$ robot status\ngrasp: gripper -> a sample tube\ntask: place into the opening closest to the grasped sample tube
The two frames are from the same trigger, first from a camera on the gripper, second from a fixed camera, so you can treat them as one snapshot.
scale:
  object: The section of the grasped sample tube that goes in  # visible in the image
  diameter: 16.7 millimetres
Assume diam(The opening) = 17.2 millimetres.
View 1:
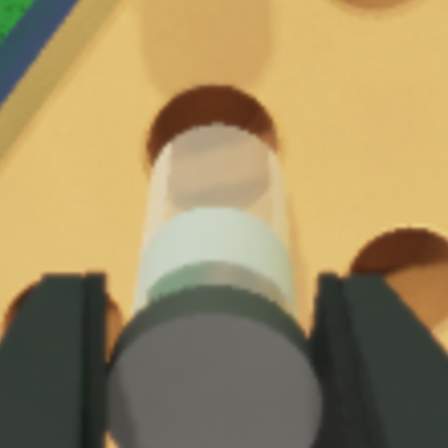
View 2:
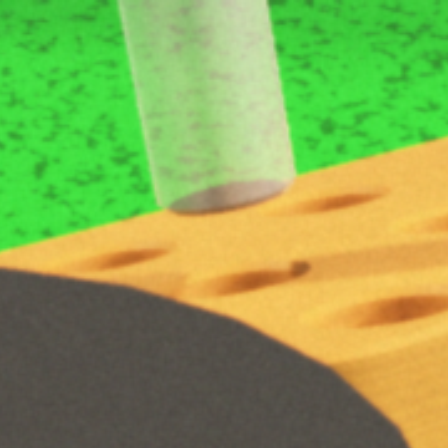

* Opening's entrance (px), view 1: (213, 149)
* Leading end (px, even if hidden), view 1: (217, 184)
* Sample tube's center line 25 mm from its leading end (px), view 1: (215, 276)
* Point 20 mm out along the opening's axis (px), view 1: (224, 211)
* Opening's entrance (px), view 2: (233, 279)
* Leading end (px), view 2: (227, 197)
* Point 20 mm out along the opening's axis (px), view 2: (207, 111)
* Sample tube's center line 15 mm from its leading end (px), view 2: (204, 71)
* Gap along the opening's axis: 9.8 mm
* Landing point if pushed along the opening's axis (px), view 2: (239, 278)
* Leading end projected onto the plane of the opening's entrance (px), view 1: (212, 155)
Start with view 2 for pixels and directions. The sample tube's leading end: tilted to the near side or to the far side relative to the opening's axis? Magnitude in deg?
4° to the far side
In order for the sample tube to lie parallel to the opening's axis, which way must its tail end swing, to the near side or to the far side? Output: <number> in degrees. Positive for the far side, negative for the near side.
4
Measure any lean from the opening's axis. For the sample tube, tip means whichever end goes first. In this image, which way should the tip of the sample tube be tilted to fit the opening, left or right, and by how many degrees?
Left, 2 degrees
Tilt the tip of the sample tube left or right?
Left
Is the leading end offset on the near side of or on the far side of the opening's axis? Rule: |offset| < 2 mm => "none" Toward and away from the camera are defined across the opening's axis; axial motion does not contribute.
none
